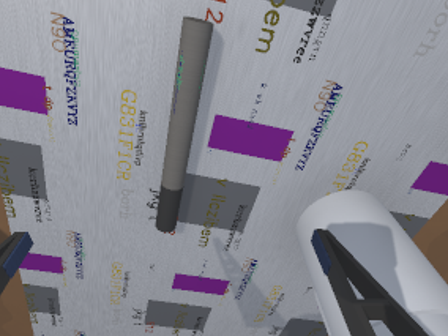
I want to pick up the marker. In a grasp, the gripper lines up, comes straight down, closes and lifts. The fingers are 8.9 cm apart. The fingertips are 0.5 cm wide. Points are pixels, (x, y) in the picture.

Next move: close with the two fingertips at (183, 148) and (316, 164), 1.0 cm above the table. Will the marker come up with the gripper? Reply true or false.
false
